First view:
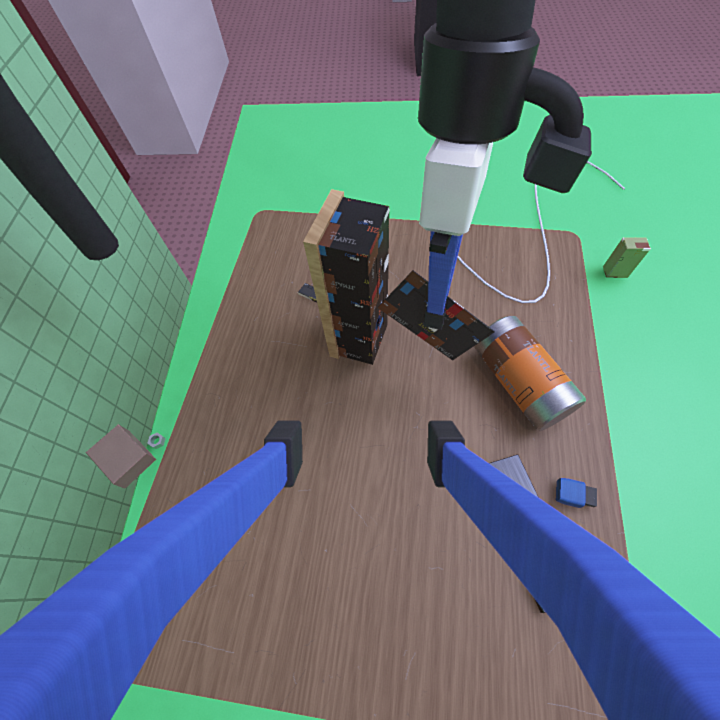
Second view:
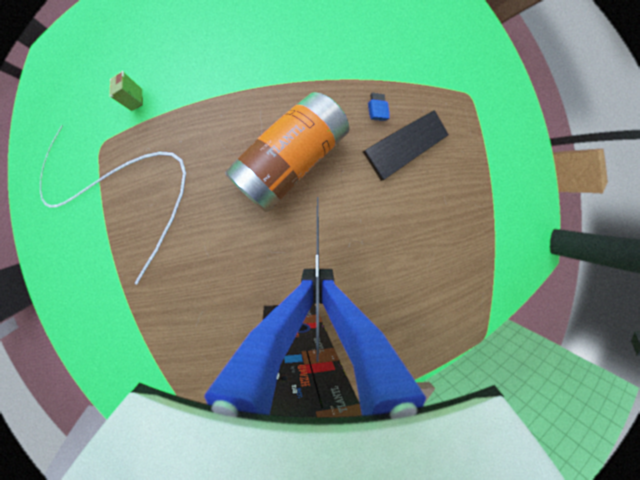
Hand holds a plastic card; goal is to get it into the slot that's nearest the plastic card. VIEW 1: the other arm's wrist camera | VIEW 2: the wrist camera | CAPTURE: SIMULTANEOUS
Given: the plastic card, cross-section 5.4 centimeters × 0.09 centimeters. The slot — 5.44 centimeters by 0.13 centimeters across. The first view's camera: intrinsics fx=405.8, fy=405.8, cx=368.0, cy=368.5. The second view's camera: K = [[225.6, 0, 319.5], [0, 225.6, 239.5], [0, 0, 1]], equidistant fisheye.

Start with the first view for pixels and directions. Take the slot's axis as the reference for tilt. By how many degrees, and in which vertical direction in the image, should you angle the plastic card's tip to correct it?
22° down

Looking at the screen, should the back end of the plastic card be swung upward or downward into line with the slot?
upward

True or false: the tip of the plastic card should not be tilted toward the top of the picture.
True

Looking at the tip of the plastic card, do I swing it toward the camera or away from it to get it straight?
Away

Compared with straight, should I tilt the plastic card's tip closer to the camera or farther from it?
Farther from the camera.

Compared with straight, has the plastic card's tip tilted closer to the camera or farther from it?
Closer to the camera.

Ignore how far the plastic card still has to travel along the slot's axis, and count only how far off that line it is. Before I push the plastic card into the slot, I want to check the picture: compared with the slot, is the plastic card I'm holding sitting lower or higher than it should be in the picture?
lower

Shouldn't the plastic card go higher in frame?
Yes

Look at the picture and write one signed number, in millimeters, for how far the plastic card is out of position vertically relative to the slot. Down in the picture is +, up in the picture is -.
+3.6 mm
